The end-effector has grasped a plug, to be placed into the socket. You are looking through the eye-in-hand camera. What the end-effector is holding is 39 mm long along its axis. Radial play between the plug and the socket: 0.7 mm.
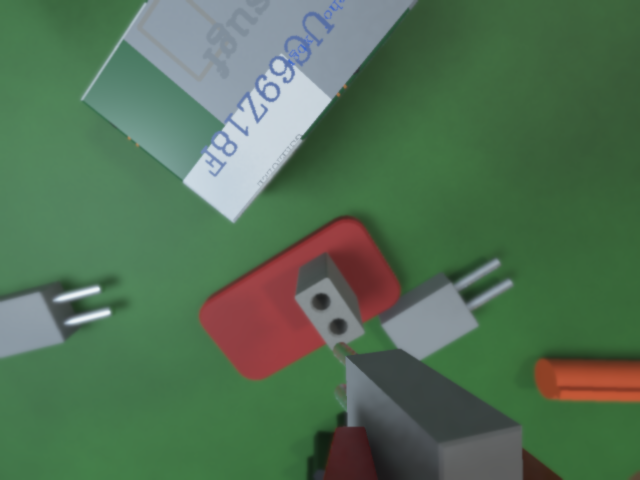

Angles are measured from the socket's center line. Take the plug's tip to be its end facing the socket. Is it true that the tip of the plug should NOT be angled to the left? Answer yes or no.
yes
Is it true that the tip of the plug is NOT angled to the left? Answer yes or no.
no
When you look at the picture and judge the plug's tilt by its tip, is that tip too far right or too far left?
The tip is too far left.
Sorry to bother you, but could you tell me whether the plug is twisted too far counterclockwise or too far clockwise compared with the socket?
Clockwise
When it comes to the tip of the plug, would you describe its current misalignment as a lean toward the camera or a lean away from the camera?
Away
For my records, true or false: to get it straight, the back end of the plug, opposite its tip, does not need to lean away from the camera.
False
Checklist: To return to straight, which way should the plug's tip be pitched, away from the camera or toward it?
The tip should be pitched 13° toward the camera.
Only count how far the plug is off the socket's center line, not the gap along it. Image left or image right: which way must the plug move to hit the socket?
Image left
